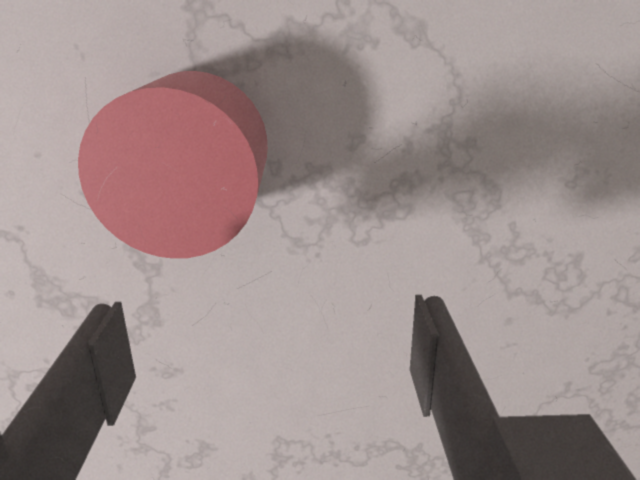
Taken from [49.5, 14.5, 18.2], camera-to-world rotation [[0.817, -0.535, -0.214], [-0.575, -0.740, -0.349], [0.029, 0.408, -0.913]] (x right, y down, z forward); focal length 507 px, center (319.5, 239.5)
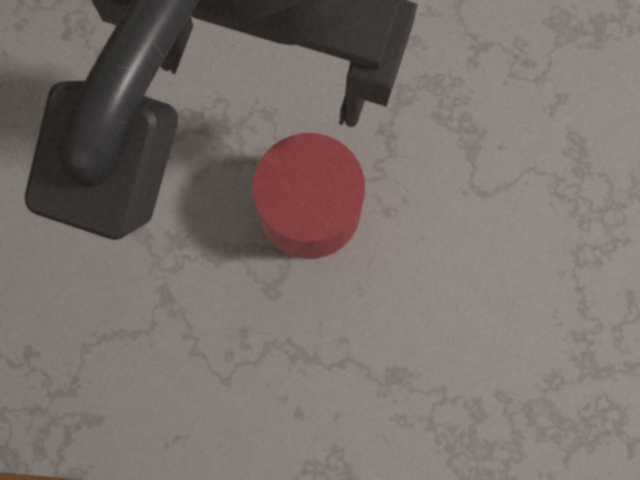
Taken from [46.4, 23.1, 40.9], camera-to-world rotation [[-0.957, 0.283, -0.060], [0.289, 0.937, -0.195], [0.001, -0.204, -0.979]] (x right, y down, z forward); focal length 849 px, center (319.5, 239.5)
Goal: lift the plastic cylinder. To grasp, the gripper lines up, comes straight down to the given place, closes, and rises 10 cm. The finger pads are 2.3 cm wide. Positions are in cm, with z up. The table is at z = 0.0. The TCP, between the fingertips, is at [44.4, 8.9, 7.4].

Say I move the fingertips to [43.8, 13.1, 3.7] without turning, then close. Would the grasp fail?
No

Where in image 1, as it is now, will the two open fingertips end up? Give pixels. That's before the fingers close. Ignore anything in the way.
[54, 182] and [299, 177]
